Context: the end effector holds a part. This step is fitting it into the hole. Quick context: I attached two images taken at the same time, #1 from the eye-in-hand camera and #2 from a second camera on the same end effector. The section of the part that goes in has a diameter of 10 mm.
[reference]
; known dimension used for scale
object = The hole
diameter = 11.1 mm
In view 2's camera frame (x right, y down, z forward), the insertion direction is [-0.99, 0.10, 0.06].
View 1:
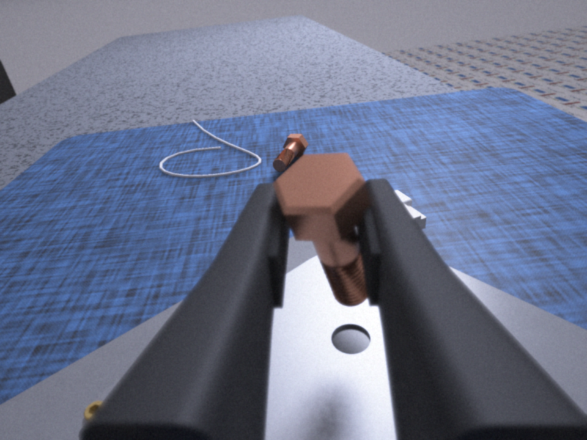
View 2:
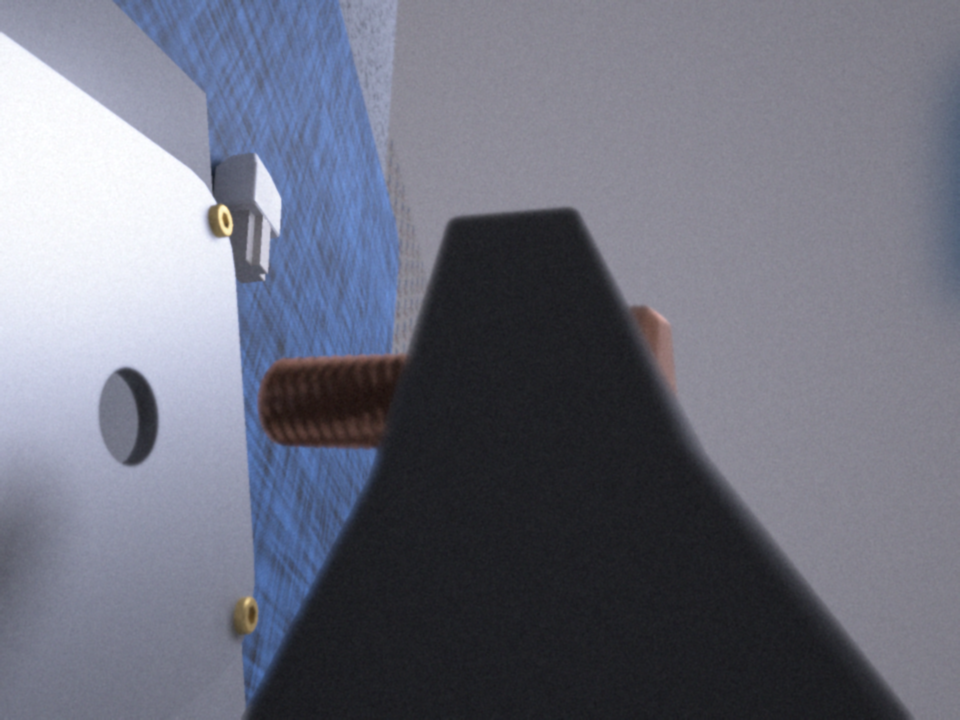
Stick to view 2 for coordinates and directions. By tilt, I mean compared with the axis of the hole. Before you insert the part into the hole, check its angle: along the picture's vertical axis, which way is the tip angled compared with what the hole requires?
Up

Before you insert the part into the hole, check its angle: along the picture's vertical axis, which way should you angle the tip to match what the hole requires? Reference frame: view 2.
Down

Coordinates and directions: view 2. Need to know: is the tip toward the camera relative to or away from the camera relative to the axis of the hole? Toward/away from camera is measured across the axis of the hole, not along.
Away

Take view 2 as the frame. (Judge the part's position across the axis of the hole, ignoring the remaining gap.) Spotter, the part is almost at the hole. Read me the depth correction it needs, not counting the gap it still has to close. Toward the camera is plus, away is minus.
+0.7 mm

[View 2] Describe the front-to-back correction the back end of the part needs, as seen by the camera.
Leaning away from the camera
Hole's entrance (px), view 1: [350, 338]
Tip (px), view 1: [351, 290]
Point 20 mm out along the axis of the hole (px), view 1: [349, 284]
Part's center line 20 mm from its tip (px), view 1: [337, 245]
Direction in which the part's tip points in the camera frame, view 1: [0.27, 0.63, 0.73]
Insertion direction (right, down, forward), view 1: [0.10, 0.84, 0.53]
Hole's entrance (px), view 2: [130, 416]
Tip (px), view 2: [285, 402]
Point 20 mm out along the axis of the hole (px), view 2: [306, 398]
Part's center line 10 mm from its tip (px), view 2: [363, 401]
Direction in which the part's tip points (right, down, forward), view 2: [-0.92, 0.03, 0.38]
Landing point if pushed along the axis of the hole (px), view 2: [134, 417]
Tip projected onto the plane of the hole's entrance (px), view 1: [352, 337]
